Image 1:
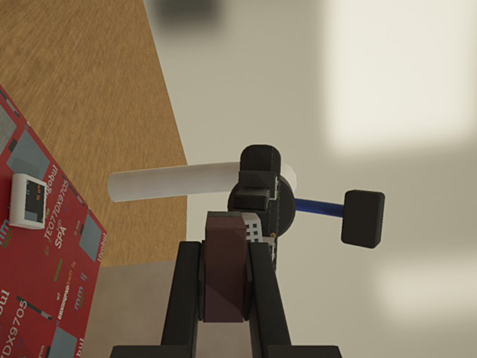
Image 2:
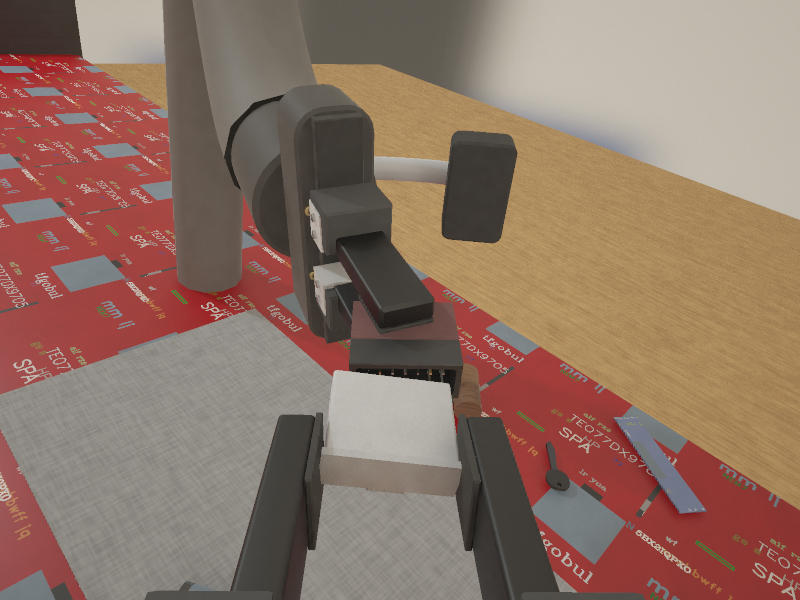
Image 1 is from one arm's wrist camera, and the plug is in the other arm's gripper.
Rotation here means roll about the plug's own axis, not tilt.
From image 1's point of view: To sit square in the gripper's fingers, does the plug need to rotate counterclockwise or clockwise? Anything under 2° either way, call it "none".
clockwise

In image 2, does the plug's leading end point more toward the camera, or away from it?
away

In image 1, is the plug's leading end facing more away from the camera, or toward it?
toward
